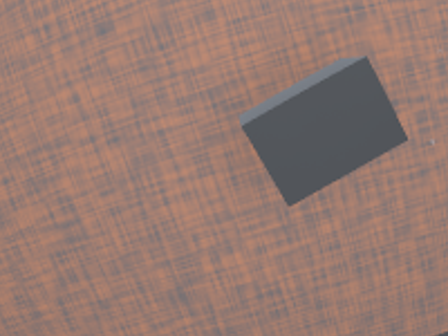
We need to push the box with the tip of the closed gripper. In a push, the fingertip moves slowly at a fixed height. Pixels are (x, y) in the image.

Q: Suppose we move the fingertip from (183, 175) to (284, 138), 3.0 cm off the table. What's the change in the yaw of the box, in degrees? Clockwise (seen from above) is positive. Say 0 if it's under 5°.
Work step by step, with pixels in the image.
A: In the image, it goes mostly right.
The center of mass is at (317, 125).
The push's line passes through the center of mass.
Pushing right, through the center of mass, slides it with almost no turn.
Answer: 0
